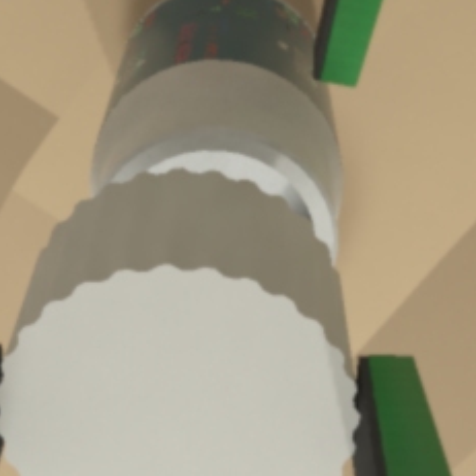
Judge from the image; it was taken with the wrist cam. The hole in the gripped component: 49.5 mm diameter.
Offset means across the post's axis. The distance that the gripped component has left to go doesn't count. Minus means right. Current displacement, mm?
4 mm

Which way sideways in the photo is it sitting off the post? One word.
left

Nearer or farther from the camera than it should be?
nearer

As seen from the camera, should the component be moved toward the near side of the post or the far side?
far
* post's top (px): (212, 245)
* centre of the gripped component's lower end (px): (187, 309)
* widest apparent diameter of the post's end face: 240 px
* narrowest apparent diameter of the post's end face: 209 px
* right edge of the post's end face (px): (332, 254)
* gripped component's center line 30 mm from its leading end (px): (177, 418)
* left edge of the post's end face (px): (92, 235)
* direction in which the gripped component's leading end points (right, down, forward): [0.00, -0.48, 0.88]
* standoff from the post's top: 24 mm
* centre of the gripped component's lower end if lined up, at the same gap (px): (208, 314)
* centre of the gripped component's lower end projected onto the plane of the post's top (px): (193, 240)
